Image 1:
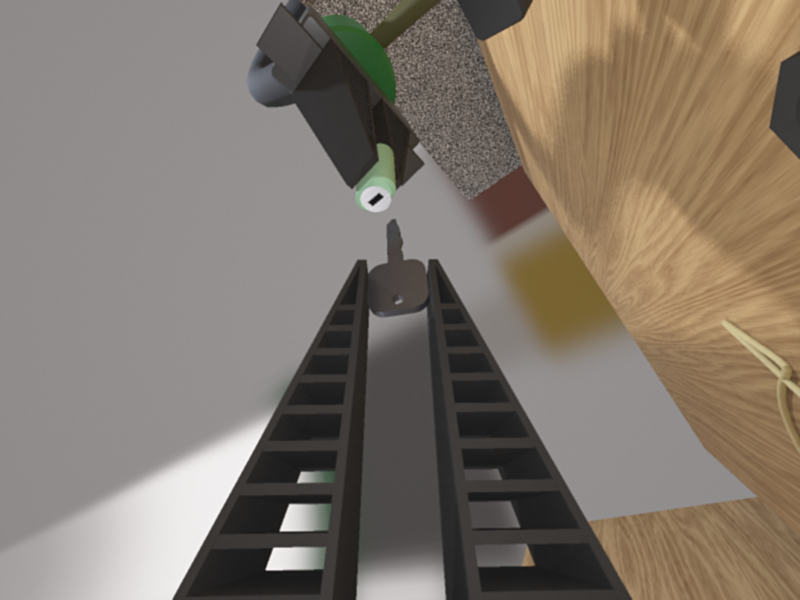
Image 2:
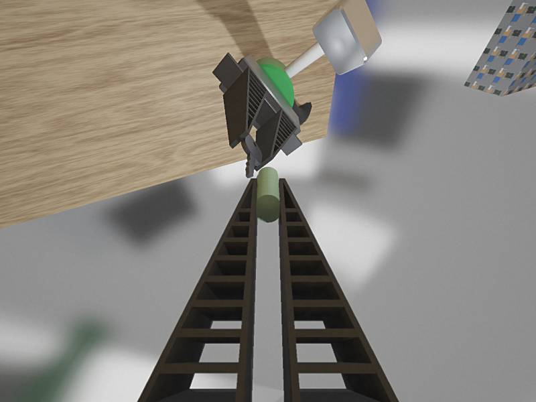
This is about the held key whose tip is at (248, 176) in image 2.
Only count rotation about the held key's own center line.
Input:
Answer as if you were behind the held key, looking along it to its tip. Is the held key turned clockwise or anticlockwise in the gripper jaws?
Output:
anticlockwise
